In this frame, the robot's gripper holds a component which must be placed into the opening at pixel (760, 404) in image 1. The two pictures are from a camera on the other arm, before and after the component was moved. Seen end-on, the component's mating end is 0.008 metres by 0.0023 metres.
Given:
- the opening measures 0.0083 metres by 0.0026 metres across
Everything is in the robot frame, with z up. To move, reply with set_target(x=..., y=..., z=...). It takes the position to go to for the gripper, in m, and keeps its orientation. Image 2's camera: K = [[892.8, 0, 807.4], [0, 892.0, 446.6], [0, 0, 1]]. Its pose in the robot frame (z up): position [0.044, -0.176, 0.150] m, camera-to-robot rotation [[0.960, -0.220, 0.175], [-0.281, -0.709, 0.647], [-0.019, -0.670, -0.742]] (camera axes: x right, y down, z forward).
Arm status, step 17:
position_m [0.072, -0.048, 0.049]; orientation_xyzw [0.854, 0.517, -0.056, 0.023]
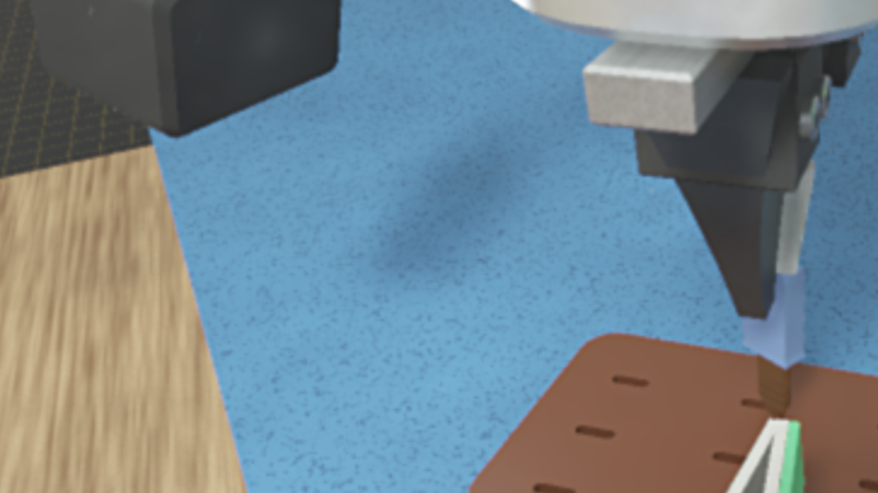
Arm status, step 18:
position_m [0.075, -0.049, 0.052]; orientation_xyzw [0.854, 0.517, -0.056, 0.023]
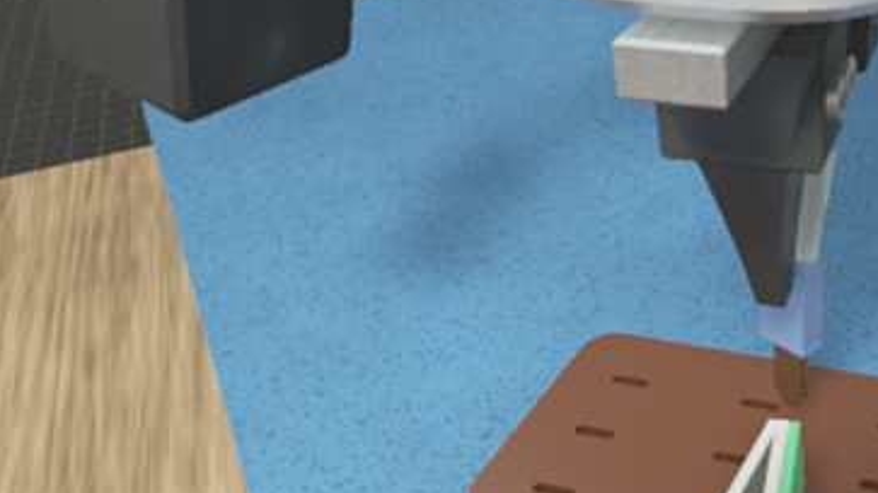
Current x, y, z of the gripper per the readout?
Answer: [0.075, -0.049, 0.052]
